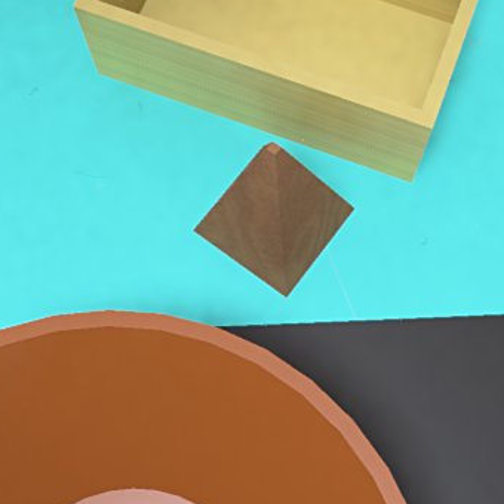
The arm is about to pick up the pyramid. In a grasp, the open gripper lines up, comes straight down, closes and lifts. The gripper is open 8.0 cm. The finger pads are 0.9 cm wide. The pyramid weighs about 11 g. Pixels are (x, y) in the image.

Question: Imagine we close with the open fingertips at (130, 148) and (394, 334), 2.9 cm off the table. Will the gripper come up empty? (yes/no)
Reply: yes
